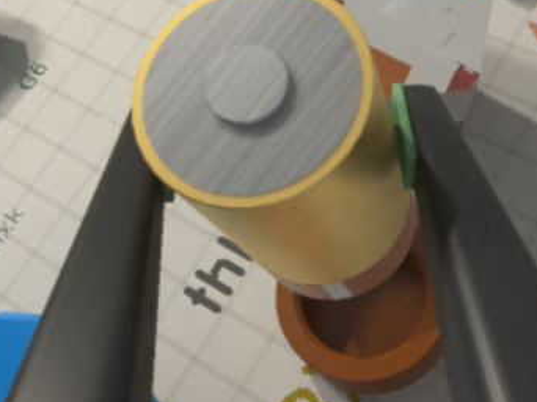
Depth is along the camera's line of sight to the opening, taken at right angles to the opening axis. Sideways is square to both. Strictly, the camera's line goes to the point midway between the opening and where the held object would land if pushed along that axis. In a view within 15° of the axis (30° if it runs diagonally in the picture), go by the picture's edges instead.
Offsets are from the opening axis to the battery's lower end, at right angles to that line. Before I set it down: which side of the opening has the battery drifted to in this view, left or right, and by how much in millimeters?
Right, 2 millimeters
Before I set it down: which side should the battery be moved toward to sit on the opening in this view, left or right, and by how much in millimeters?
Left, 2 millimeters
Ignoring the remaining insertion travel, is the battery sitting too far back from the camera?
No.
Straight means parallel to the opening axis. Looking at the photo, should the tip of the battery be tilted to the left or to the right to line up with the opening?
To the left.
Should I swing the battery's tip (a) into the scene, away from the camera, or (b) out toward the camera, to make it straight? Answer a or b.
b
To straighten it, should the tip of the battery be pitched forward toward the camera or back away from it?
The tip should be pitched forward toward the camera.
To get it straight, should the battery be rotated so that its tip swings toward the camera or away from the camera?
Toward the camera
